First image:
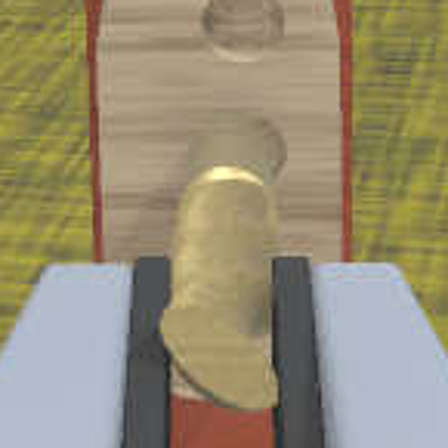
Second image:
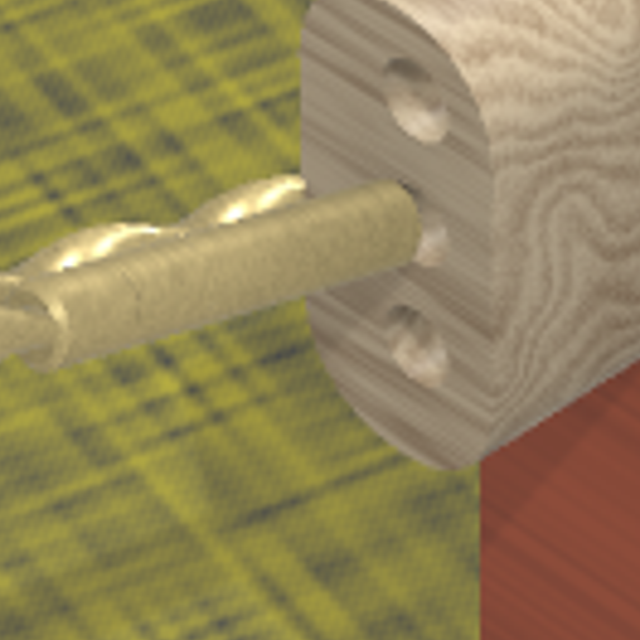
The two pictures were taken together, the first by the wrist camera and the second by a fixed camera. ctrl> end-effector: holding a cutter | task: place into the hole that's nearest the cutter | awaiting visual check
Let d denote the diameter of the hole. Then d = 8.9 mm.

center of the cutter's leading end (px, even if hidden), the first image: (230, 156)
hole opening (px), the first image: (245, 153)
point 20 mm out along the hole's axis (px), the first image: (248, 229)
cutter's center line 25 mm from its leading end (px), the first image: (228, 186)
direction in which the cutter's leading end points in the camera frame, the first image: [0.00, 0.05, 1.00]
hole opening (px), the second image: (415, 225)
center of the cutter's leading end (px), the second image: (395, 221)
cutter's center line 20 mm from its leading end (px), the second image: (242, 265)
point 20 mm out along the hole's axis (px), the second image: (259, 319)
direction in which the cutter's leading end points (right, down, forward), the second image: [0.69, -0.18, 0.70]
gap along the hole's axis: 0.11 cm
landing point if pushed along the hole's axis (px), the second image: (403, 216)
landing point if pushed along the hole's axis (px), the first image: (230, 152)

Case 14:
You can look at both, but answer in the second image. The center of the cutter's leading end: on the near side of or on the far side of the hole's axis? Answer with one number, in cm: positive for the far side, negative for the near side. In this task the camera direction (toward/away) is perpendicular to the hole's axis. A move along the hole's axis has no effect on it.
0.11

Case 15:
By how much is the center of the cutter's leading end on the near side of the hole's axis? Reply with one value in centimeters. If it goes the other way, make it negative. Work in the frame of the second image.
-0.11

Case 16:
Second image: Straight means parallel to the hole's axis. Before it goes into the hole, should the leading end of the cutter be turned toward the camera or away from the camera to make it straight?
toward

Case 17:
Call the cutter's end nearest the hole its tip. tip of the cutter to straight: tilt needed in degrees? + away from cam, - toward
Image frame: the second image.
-11°

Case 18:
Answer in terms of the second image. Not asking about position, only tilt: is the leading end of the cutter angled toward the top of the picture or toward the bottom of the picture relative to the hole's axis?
down

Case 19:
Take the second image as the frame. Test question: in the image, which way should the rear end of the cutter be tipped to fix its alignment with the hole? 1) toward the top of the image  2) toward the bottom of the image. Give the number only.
2

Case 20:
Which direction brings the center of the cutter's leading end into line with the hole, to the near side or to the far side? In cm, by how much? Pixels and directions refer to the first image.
0.01 cm to the far side

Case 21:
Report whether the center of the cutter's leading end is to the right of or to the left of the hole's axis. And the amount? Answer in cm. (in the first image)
0.17 cm left

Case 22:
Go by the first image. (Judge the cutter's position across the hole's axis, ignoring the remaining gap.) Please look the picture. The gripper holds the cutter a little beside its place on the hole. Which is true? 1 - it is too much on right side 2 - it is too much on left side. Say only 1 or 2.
2
